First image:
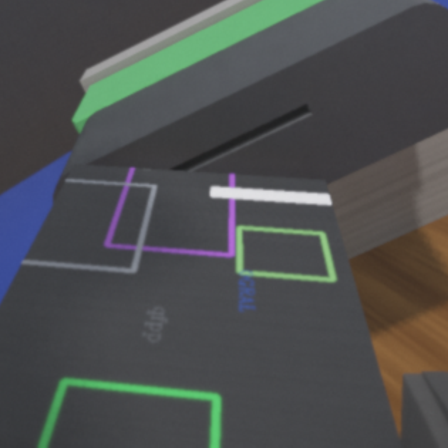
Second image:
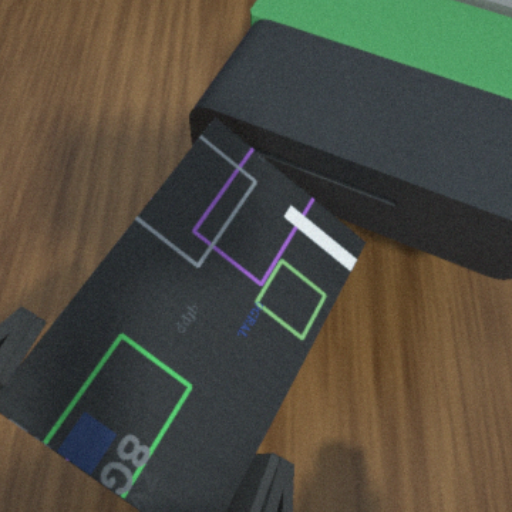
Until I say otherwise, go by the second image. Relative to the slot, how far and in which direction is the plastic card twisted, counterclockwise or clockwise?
It's twisted 28° clockwise.

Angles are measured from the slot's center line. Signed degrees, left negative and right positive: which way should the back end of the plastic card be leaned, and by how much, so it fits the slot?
+4°

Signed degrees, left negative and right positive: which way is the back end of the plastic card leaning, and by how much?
-4°

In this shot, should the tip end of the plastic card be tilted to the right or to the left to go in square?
It should be tilted to the left.
